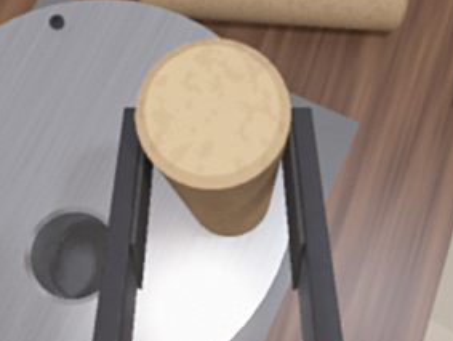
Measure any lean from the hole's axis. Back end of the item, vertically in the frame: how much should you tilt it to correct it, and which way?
1.9°, up

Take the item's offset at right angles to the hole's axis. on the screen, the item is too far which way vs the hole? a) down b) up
b

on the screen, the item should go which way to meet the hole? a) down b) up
a

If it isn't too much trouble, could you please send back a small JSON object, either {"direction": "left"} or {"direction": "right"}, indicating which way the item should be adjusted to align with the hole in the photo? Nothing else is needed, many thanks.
{"direction": "left"}
